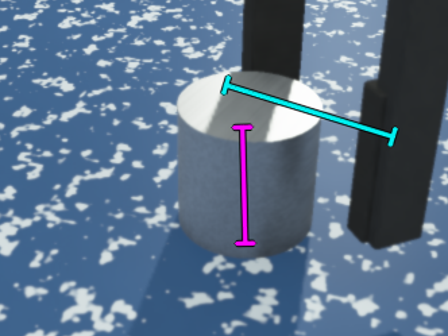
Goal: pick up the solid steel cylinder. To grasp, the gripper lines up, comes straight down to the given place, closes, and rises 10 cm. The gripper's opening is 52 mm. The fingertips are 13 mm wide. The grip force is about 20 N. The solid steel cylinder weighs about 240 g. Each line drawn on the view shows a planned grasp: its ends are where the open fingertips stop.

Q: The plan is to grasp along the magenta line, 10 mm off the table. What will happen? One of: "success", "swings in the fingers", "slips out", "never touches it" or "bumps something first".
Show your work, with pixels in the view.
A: Open fingertips: (245, 243) and (242, 127)
Way in: clear.
The fingers overlap it by 23 mm from their tips.
Width at the pads: 34 mm
Once gripped, the pads press on it head-on.
Weight: about 240 g
Center of mass: (247, 161), 1 mm horizontally from the middle of where it's gripped
The pads can hold that.
Answer: success
